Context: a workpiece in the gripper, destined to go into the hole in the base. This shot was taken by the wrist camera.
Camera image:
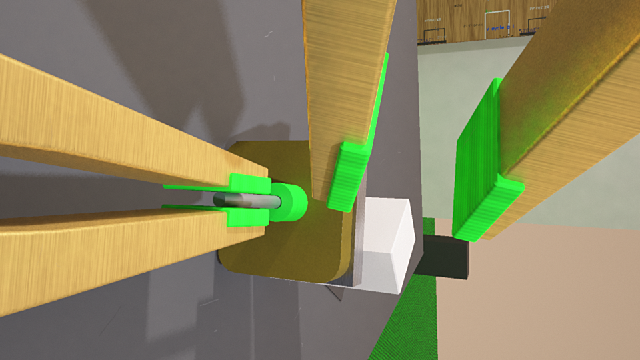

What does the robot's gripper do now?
It's lined up and straight, so push it straight in.
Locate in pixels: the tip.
(275, 202)
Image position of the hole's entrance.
(275, 202)
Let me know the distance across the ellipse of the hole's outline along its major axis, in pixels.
13
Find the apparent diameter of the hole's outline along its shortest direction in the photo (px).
11
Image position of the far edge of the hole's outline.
(270, 201)
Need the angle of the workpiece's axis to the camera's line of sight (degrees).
30
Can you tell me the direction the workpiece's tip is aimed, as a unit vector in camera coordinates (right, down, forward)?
[0.41, 0.07, 0.91]
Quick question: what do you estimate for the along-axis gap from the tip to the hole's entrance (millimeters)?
0.2
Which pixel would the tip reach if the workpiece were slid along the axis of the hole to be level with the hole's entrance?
(275, 202)
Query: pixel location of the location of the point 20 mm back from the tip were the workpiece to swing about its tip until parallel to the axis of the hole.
(244, 200)
